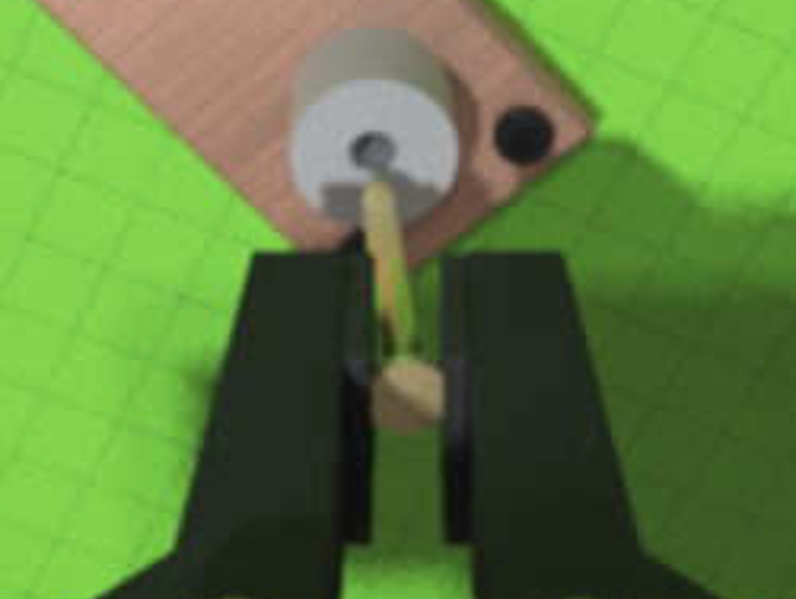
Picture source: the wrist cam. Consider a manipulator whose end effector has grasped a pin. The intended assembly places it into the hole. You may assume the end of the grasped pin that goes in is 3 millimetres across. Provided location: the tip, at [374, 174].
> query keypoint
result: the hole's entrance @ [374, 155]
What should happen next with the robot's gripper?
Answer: Swing the pin's tail end 3° to the left and 2° nearer to the camera, pivoting on its tip. Shift the pin 1.0 mm nearer to the camera. Then push it straight in.
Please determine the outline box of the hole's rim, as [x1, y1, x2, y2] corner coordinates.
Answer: [351, 135, 396, 174]
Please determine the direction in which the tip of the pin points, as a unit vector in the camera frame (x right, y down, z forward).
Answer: [-0.10, -0.40, 0.91]
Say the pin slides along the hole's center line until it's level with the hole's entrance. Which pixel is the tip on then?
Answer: [373, 164]
